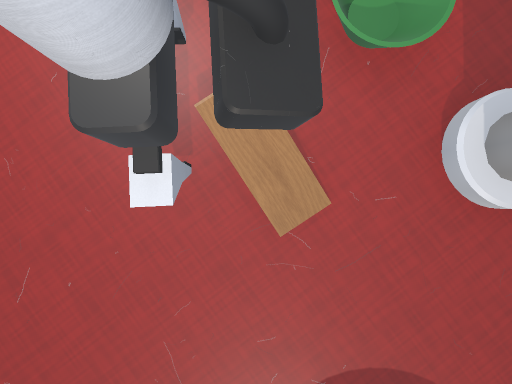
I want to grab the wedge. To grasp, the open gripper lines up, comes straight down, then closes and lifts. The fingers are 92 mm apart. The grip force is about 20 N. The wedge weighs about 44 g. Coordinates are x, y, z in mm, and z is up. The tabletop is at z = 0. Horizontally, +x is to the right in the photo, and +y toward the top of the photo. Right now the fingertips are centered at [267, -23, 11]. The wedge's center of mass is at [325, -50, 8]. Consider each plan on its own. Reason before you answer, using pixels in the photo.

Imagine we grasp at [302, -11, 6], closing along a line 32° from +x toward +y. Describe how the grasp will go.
Open fingertips: [175, 122] and [275, 59]
Their height above the table: 6 mm
Way in: clear.
The fingers overlap it by 17 mm from their tips.
Width at the pads: 47 mm
Once gripped, the pads press on it head-on.
Weight: about 44 g
Center of mass: [254, 141], 42 mm horizontally from the middle of where it's gripped
The pads can hold that.
Answer: It's held firmly, and lifts cleanly.

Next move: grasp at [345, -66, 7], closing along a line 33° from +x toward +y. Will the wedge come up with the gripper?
Open fingertips: [230, 194] and [330, 129]
Their height above the table: 7 mm
Way in: clear.
The fingers overlap it by 6 mm from their tips.
Width at the pads: 48 mm
Once gripped, the pads press on it about 5° from head-on.
Weight: about 44 g
Center of mass: [254, 141], 24 mm horizontally from the middle of where it's gripped
The pads can hold that.
Answer: Yes

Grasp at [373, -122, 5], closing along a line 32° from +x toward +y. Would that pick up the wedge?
Open fingertips: [266, 265] and [367, 202]
Their height above the table: 5 mm
Way in: clear.
Between the pads: nothing. They close 15 mm to the side of it.
Answer: No

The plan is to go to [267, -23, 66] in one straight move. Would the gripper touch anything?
Path of the gripper's tip: [179, 104] to [153, 72]
Height above the table: 11 mm to 66 mm
Nothing is in the way.
Answer: No

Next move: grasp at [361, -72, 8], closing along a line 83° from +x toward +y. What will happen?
Open fingertips: [295, 229] and [309, 110]
Their height above the table: 8 mm
Way in: clear.
The fingers overlap it by 4 mm from their tips.
They meet a corner or a slope.
That's too steep for friction to hold.
Answer: It slips out of the fingers as they lift.

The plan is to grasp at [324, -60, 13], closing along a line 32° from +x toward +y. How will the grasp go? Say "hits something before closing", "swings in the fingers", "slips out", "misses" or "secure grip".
Open fingertips: [201, 184] and [305, 120]
Their height above the table: 13 mm
Way in: clear.
The fingers overlap it by 3 mm from their tips.
Width at the pads: 47 mm
Once gripped, the pads press on it head-on.
Weight: about 44 g
Center of mass: [254, 141], 8 mm horizontally from the middle of where it's gripped
The pads can hold that.
Answer: secure grip
